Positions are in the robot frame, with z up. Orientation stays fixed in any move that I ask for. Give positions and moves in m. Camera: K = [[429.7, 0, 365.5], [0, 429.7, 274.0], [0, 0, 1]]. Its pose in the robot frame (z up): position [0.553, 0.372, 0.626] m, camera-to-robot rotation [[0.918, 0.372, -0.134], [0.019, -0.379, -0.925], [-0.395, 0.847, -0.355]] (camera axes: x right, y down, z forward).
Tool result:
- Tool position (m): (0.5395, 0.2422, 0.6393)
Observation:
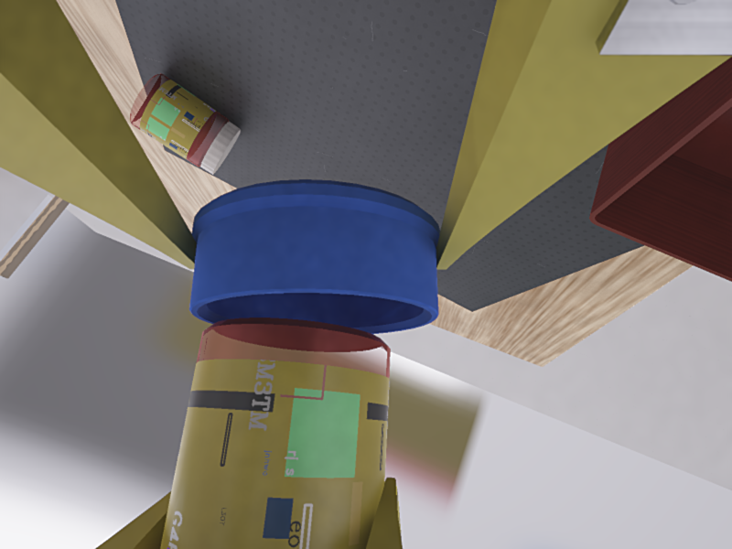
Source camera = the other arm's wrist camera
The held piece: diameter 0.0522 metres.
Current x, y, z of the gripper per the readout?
(0.5395, 0.2422, 0.6393)

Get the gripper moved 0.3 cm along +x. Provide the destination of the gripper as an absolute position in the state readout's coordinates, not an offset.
(0.5425, 0.2422, 0.6393)
